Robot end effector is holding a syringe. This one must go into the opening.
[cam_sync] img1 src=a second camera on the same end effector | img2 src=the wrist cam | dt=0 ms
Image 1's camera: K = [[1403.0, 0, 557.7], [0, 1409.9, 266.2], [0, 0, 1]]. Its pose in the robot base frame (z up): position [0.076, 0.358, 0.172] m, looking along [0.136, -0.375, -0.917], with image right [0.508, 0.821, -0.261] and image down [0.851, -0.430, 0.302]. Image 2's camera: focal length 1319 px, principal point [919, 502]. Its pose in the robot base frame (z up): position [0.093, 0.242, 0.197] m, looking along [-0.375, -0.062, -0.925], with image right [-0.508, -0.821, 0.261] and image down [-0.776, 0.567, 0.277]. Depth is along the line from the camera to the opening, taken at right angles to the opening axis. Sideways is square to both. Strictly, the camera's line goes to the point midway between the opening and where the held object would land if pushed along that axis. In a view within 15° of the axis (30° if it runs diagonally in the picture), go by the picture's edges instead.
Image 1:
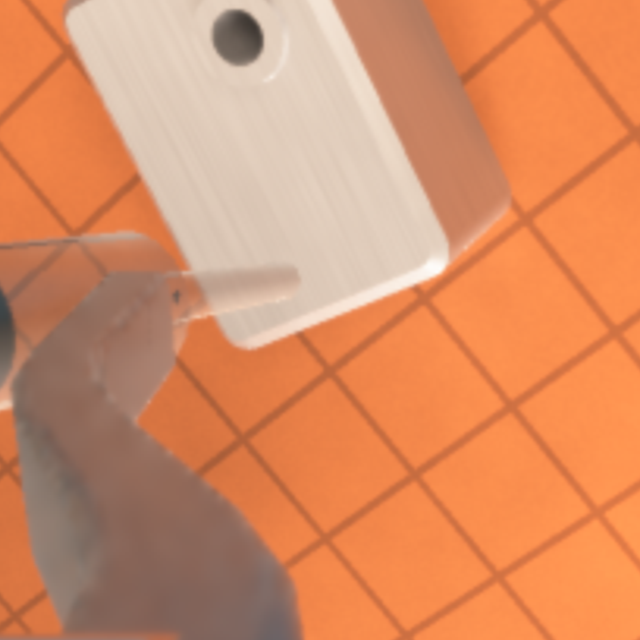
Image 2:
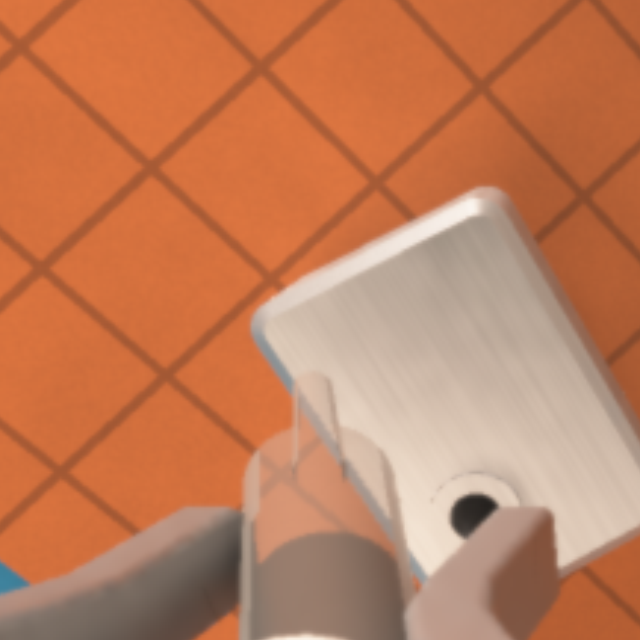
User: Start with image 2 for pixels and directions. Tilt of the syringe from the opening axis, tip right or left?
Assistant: left
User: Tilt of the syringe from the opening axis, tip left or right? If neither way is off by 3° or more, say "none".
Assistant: left
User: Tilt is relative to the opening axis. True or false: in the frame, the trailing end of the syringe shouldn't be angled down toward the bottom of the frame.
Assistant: True
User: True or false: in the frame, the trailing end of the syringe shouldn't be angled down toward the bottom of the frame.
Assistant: True
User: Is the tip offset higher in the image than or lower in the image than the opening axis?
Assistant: higher
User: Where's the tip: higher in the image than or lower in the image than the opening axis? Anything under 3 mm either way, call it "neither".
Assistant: higher
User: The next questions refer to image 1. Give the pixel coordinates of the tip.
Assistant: [285, 280]
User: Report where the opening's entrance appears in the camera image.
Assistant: [237, 37]
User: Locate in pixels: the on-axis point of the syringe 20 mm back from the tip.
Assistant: [157, 300]
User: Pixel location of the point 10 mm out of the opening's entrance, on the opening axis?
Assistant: [193, 52]
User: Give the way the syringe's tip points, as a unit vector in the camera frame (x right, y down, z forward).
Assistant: [0.40, -0.08, 0.91]
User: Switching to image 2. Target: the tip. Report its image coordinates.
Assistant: [313, 387]
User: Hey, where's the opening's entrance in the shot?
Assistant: [476, 517]
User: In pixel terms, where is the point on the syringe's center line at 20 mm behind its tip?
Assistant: [319, 469]
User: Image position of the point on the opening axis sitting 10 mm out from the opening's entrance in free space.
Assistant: [472, 541]
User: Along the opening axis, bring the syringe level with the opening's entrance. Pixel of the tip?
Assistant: [339, 355]
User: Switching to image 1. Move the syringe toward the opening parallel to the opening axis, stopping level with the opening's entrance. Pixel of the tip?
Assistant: [357, 228]
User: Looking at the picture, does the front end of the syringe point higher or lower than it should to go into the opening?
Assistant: lower
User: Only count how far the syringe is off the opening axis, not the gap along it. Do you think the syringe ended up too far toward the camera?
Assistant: Yes
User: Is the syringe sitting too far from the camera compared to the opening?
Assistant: No
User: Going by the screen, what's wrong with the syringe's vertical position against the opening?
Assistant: It's low
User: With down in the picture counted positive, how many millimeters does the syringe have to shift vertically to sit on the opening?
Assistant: -25 mm
